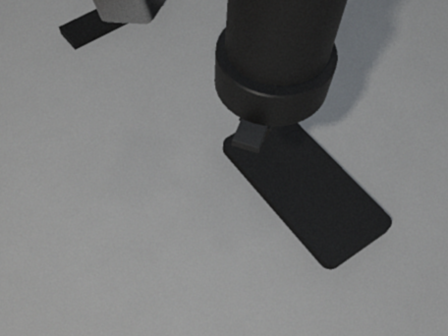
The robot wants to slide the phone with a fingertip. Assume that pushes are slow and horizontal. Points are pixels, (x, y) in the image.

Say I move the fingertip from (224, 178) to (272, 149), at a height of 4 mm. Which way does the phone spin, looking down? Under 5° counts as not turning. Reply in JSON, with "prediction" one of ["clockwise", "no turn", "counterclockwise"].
{"prediction": "clockwise"}
